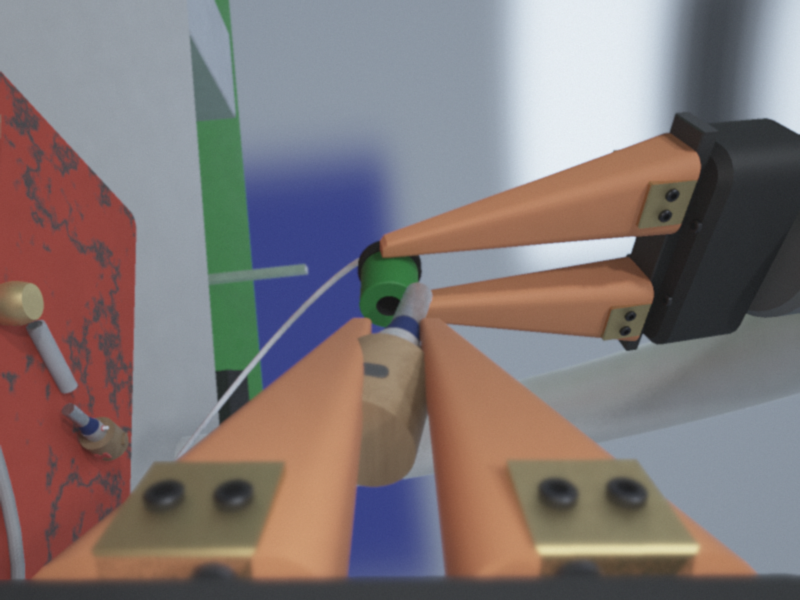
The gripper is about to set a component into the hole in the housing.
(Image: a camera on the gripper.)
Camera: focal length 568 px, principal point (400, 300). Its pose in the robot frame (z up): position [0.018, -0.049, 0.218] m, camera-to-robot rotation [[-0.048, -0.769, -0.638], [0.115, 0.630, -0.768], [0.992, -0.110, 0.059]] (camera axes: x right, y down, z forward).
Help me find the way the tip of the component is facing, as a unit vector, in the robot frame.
[-0.18, -0.93, 0.32]
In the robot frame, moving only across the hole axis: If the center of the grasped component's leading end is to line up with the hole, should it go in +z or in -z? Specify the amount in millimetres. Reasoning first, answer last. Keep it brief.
Move right ≈ -9.7 mm, along [-0.03, 0.11, 0.99]
Move away from the camera ≈ 12.1 mm, along [-1.00, 0.00, -0.03]
z: -9.7 × 0.99 + 12.1 × -0.03 = -10.0 mm
Final answer: 10.0 mm -z
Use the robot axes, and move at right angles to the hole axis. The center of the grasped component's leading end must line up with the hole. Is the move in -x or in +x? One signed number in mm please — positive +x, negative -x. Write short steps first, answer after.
Move right ≈ -9.7 mm, along [-0.03, 0.11, 0.99]
Move away from the camera ≈ 12.1 mm, along [-1.00, 0.00, -0.03]
x: -9.7 × -0.03 + 12.1 × -1.0 = -11.8 mm
Final answer: -11.8
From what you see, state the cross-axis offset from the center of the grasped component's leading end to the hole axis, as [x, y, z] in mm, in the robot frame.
[-11.8, -1.1, -10.0]
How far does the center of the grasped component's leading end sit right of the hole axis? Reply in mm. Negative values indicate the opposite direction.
9.7
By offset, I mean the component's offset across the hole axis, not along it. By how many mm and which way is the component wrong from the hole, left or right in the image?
9.7 mm right
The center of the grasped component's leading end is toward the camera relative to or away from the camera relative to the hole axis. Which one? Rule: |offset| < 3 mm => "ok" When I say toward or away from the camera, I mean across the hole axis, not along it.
Toward
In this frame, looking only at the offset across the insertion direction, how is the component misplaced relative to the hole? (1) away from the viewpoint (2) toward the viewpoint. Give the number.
2
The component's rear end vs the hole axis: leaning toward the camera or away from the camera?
Toward
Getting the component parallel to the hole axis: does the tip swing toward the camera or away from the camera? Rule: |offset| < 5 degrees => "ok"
Toward
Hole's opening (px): (389, 306)
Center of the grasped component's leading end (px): (418, 294)
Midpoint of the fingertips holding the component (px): (395, 328)
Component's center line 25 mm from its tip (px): (401, 337)
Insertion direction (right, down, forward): [-0.01, -0.64, 0.77]
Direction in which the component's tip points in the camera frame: [0.22, -0.48, 0.85]
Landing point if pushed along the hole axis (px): (417, 277)
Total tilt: 16 degrees
